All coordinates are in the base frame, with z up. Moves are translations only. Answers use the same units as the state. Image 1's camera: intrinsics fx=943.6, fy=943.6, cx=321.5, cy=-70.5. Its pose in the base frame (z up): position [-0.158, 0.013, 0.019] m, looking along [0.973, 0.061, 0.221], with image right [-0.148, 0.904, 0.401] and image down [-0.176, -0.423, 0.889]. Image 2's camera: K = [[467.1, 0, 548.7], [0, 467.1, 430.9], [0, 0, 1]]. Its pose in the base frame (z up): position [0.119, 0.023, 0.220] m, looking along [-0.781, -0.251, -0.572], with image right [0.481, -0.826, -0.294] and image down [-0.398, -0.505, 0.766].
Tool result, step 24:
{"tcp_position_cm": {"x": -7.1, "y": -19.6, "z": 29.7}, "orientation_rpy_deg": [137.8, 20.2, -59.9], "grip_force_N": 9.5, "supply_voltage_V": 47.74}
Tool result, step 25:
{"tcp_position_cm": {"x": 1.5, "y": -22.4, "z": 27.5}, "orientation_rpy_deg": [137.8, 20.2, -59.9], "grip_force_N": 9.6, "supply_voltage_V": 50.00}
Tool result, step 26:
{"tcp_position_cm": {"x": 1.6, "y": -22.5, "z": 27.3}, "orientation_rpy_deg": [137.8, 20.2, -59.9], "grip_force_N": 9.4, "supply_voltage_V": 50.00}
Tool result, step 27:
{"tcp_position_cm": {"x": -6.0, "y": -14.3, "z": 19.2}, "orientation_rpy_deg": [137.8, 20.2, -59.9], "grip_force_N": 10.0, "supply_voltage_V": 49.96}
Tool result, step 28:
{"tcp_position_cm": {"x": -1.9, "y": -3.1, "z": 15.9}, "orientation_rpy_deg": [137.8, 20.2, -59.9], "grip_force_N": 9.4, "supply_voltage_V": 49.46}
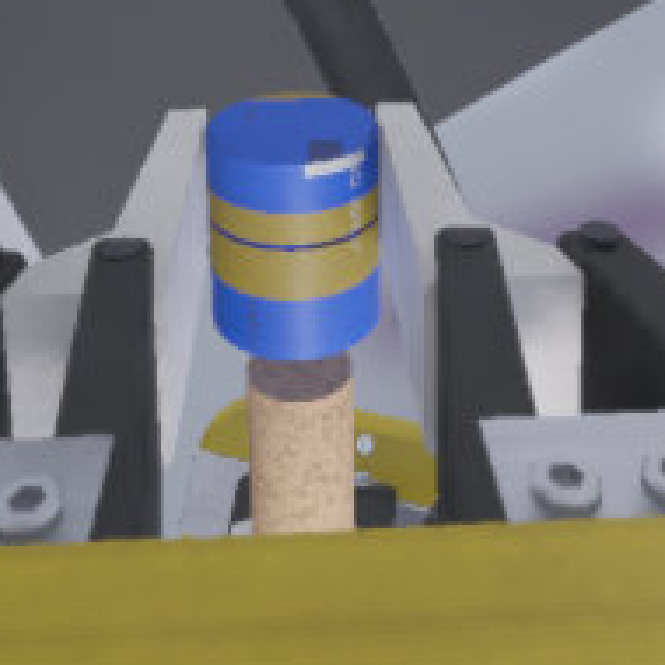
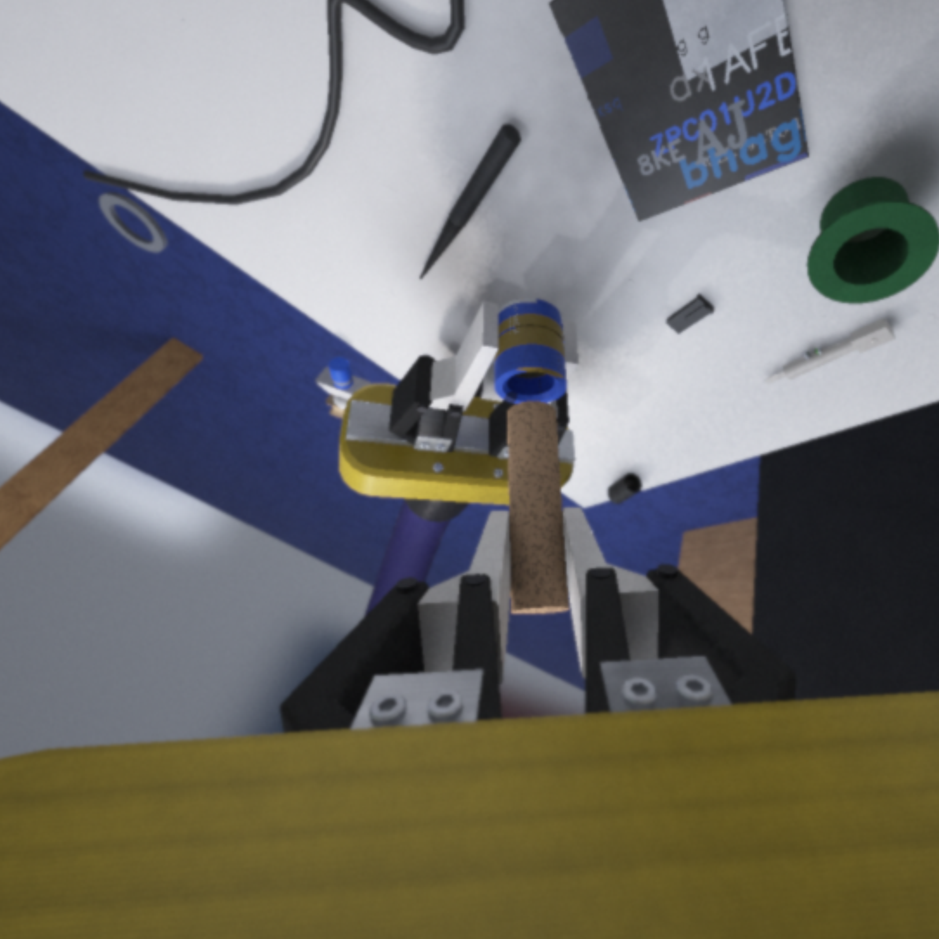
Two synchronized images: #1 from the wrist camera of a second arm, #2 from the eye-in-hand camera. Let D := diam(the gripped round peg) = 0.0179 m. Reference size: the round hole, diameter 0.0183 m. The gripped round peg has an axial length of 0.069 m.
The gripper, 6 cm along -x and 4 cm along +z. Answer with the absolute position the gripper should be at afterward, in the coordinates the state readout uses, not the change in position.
{"x": -7.9, "y": -3.1, "z": 19.9}
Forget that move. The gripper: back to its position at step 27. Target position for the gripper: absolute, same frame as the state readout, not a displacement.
{"x": -6.0, "y": -14.3, "z": 19.2}
